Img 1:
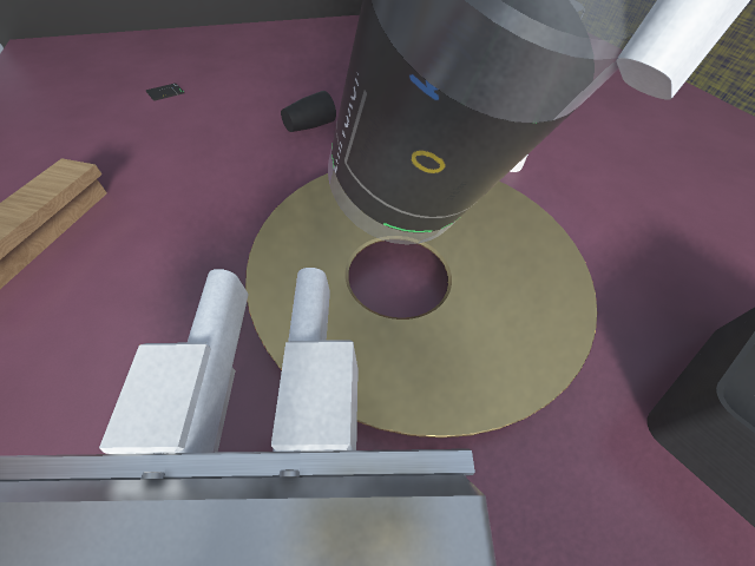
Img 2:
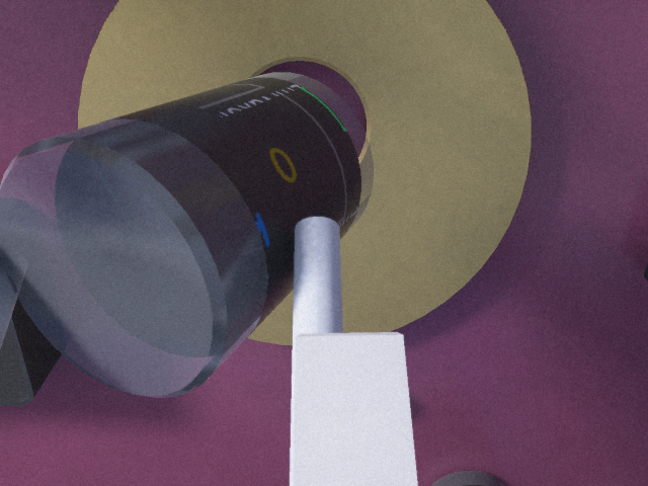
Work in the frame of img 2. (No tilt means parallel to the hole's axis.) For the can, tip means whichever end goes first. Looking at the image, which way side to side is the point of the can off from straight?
Right

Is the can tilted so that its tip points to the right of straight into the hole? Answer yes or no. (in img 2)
yes

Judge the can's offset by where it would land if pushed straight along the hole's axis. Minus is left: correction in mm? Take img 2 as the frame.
1.8 mm

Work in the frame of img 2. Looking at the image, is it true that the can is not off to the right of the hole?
Yes

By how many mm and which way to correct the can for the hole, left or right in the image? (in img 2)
1.8 mm right

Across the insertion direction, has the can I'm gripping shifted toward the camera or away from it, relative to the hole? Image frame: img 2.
It has shifted toward the camera.

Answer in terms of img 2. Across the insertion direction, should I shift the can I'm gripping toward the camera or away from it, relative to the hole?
I should shift it away from the camera.

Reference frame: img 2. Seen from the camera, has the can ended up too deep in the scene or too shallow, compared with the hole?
Too shallow
